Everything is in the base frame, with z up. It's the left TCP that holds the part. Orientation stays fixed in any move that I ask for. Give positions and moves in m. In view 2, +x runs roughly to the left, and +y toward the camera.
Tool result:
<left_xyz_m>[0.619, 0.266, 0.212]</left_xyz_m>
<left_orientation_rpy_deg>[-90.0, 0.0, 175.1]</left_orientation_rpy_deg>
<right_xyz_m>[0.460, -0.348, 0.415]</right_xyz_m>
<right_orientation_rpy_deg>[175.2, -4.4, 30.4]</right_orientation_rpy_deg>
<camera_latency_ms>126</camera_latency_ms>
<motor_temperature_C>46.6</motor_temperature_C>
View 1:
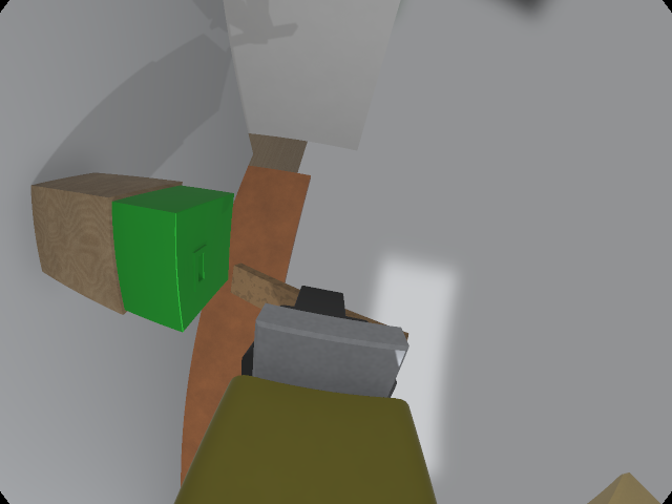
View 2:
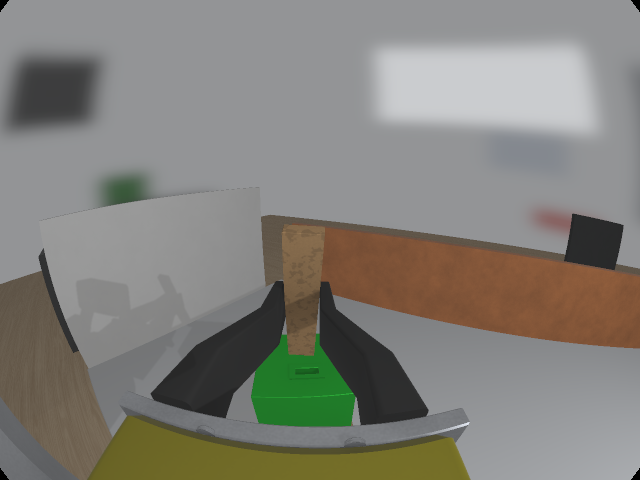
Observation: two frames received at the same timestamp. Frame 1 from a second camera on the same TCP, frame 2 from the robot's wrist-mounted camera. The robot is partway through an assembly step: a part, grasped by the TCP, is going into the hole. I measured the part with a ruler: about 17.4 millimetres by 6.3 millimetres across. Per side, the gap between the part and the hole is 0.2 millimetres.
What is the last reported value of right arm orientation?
[175.2, -4.4, 30.4]
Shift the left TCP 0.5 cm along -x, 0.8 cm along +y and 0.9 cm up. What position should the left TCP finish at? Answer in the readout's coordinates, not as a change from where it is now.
[0.614, 0.274, 0.221]
